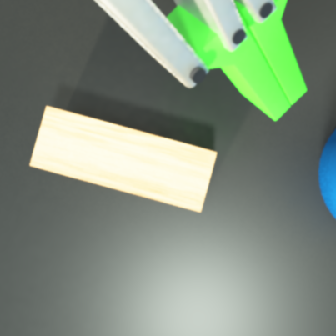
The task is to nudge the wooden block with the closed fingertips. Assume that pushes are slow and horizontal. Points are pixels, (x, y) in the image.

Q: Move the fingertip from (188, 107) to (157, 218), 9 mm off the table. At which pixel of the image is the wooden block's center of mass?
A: (128, 158)

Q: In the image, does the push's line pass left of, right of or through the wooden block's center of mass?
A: Right of it

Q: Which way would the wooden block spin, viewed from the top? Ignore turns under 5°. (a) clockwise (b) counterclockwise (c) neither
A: a
